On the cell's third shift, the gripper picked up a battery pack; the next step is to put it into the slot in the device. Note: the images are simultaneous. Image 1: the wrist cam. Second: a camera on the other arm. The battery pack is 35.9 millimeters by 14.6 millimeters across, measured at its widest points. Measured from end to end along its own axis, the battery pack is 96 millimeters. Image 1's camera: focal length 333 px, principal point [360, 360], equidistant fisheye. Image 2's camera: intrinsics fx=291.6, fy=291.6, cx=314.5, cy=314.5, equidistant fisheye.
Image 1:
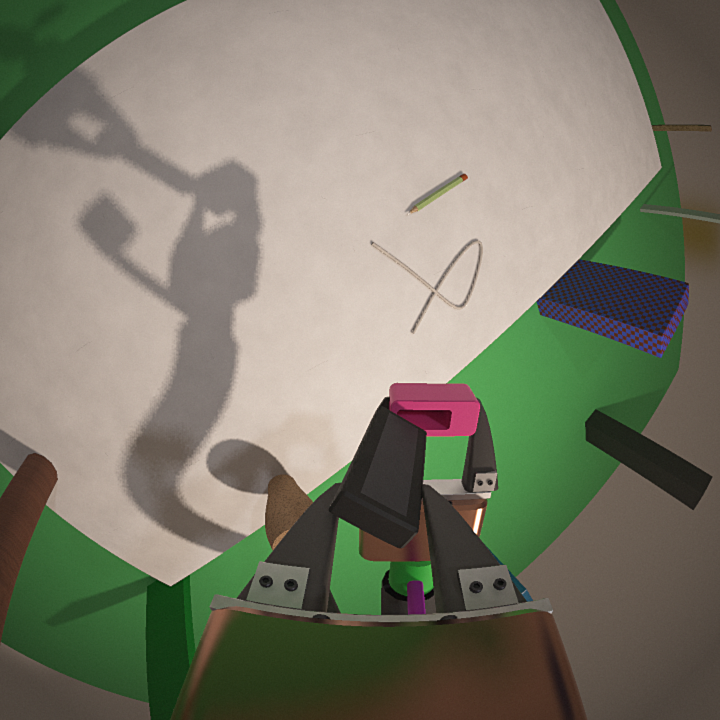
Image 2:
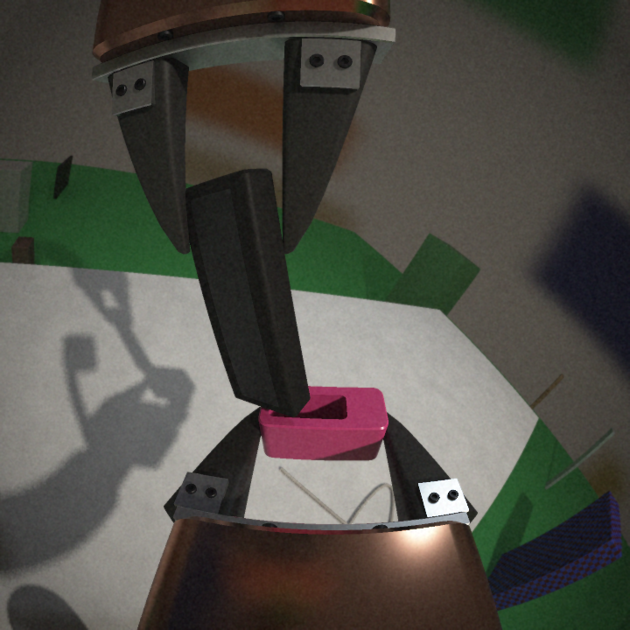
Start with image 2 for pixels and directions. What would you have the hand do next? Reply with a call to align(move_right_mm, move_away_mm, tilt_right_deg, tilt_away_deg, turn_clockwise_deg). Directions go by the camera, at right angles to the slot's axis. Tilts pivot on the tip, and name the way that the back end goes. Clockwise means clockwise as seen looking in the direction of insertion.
align(17.2, 0.0, 9, -8, -27)
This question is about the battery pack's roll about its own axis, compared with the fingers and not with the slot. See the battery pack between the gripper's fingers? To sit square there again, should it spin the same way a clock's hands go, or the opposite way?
It should spin the opposite way to a clock's hands, by 27°.
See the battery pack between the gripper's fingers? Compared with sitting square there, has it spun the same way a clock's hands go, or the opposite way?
It has spun the same way as a clock's hands, by 27°.
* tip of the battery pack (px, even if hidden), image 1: [398, 426]
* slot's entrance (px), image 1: [424, 420]
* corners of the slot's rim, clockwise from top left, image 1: [397, 409], [452, 409], [449, 430], [395, 429]
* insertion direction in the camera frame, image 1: [0.05, -0.34, 0.94]
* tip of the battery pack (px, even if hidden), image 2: [271, 399]
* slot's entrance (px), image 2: [308, 405]
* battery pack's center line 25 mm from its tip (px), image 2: [259, 354]
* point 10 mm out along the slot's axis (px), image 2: [308, 391]
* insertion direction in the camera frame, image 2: [-0.03, 0.86, 0.51]
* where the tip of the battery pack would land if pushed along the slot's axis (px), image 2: [272, 406]
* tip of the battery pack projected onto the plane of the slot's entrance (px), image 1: [398, 422]
